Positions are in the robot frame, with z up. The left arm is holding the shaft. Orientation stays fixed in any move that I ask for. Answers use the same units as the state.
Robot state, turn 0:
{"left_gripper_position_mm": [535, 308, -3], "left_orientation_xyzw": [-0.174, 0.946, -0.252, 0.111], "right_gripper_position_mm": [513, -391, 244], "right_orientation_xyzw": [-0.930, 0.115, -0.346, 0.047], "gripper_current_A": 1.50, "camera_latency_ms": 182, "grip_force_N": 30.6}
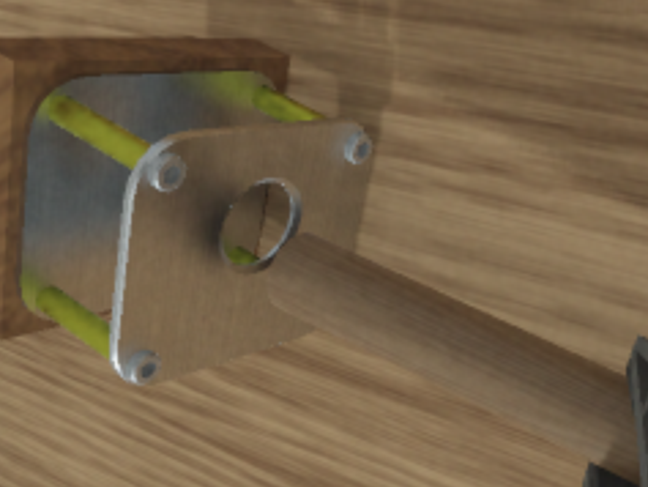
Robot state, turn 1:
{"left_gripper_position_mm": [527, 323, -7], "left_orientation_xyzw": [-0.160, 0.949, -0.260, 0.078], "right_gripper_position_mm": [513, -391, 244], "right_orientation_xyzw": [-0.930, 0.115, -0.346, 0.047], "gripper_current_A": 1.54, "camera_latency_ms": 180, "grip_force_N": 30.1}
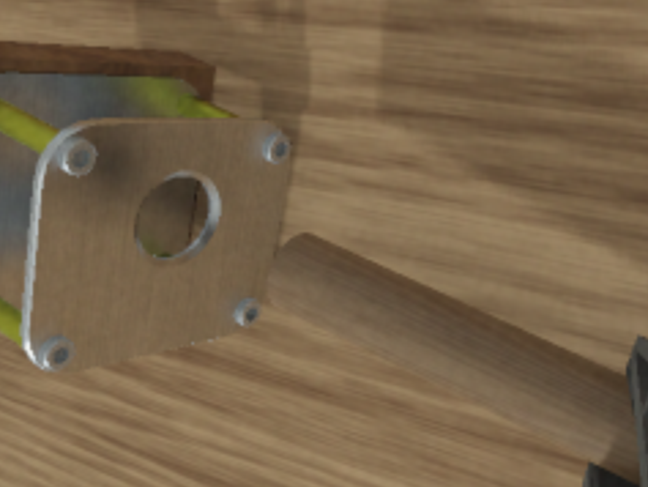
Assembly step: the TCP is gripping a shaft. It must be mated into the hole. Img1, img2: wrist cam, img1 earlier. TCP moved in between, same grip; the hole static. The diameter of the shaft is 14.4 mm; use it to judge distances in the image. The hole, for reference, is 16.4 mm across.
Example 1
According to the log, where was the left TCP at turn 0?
[535, 308, -3]

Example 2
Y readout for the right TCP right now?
-391 mm
